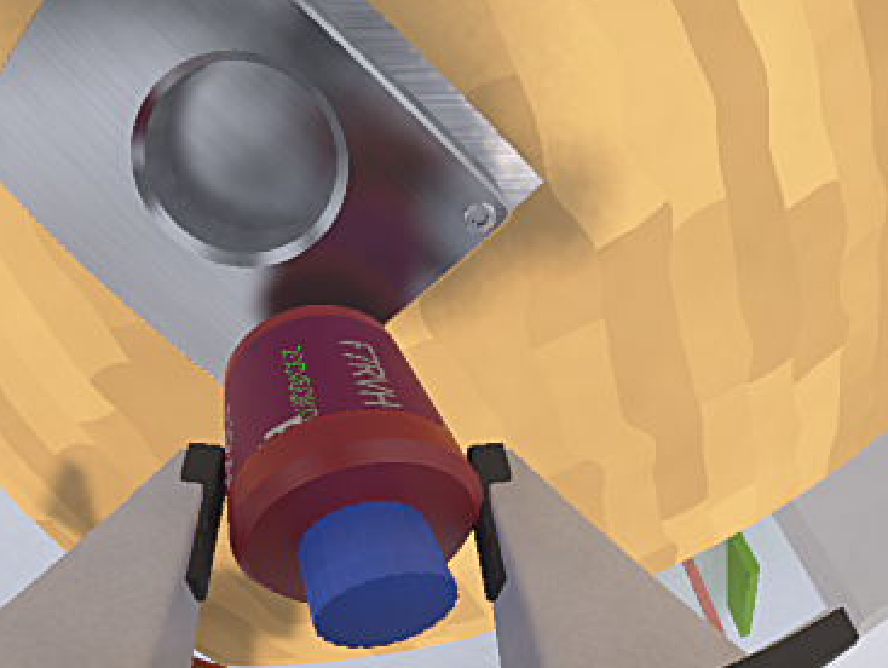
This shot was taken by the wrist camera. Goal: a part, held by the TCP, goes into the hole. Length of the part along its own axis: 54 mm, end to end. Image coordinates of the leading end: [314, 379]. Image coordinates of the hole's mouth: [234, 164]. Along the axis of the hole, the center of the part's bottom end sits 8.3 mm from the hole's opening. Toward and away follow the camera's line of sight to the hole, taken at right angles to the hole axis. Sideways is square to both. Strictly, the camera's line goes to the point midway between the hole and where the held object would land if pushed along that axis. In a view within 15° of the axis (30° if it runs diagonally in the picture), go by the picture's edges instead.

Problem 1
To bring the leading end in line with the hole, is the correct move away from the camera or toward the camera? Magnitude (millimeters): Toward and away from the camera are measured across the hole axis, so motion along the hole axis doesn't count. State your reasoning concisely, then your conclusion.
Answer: Leading end at [314, 379], hole at [234, 164]
Gap along the axis ≈ 8.3 mm
Pushed straight in, it lands at [318, 354]
Its miss has a component of 148.1 px away from the camera
Scale that way ≈ 4.53 px/mm
Offset = 148.1 / 4.53 = 32.7 mm
Final answer: toward, 32.7 mm
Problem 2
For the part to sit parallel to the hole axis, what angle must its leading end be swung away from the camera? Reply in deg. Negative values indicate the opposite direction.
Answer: -11
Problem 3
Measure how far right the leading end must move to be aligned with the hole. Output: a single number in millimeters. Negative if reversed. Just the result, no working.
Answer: -28.0
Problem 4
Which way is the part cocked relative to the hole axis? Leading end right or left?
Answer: left
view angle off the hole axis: 23 deg
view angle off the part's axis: 34 deg
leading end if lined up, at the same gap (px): [221, 179]
